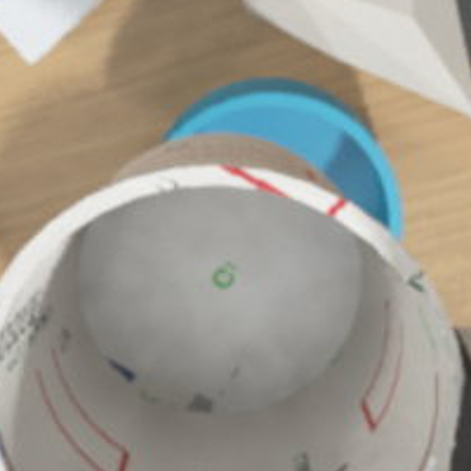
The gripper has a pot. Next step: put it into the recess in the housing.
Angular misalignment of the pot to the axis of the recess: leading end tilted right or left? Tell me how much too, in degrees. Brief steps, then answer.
Leading end at (219, 280)
50 mm back along its center line: (214, 371)
If it were straight, that would be at (209, 381)
The difference has a component of 5.1 px right
At about 7.26 px/mm, that's 5.1 / 7.26 = 0.7 mm
Its tail end leans asin(0.7 / 50) = 1° that way, so its leading end points left
So: Left, 1°

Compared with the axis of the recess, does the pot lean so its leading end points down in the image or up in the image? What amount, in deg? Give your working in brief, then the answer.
Leading end at (219, 280)
50 mm back along its center line: (214, 371)
If it were straight, that would be at (209, 381)
The difference has a component of 9.8 px up in the image
At about 6.78 px/mm, that's 9.8 / 6.78 = 1.4 mm
Its tail end leans asin(1.4 / 50) = 2° that way, so its leading end points down in the image
So: Down, 2°

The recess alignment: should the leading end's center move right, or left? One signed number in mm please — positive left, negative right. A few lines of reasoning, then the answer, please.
Leading end at (219, 280), recess at (268, 226)
Gap along the axis ≈ 63.1 mm
Pushed straight in, it lands at (226, 203)
Its miss has a component of 42.9 px left
Scale that way ≈ 4.33 px/mm
Offset = 42.9 / 4.33 = 9.9 mm
So: -9.9

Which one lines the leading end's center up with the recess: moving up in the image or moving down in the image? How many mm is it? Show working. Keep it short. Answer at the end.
Leading end at (219, 280), recess at (268, 226)
Gap along the axis ≈ 63.1 mm
Pushed straight in, it lands at (226, 203)
Its miss has a component of 22.2 px up in the image
Scale that way ≈ 4.24 px/mm
Offset = 22.2 / 4.24 = 5.2 mm
So: Down, 5.2 mm

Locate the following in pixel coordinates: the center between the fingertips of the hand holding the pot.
(216, 364)

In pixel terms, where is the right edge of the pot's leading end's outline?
(366, 282)

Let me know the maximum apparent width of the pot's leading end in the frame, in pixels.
292 px

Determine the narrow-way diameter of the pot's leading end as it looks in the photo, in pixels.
282 px

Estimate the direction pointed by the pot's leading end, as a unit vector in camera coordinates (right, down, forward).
[0.05, -0.30, 0.95]

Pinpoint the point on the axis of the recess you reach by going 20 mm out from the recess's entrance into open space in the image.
(270, 248)

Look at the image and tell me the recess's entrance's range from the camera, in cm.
26.8 cm
